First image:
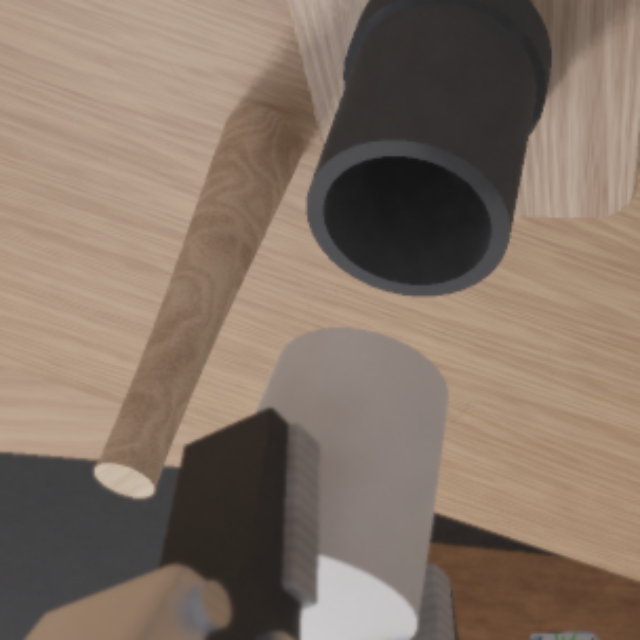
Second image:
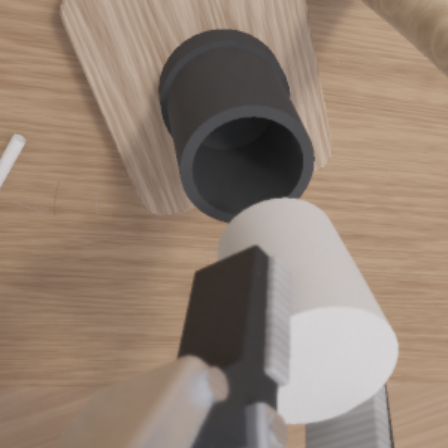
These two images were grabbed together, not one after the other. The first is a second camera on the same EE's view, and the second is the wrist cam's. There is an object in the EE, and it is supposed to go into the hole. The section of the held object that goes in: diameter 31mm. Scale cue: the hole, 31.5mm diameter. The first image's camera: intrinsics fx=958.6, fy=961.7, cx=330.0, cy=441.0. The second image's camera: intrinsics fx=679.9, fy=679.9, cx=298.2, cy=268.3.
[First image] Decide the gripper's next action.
It's lined up and straight, so push it straight in.
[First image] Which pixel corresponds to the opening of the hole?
[406, 225]
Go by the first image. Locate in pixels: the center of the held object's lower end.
[361, 385]
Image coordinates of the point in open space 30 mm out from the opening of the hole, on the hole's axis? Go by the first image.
[372, 350]
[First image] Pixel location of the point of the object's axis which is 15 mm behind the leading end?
[341, 461]
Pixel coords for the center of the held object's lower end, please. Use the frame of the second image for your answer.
[277, 248]
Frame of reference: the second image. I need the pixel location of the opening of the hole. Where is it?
[248, 168]
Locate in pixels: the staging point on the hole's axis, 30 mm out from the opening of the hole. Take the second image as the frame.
[270, 230]
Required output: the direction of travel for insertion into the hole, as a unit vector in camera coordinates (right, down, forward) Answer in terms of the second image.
[-0.23, -0.62, 0.75]
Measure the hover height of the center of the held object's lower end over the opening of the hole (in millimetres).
37.6 mm
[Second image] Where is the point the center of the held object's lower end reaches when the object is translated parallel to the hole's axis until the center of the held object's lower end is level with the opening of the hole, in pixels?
[249, 167]
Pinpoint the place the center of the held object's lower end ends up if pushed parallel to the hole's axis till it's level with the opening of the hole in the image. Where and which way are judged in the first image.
[405, 225]
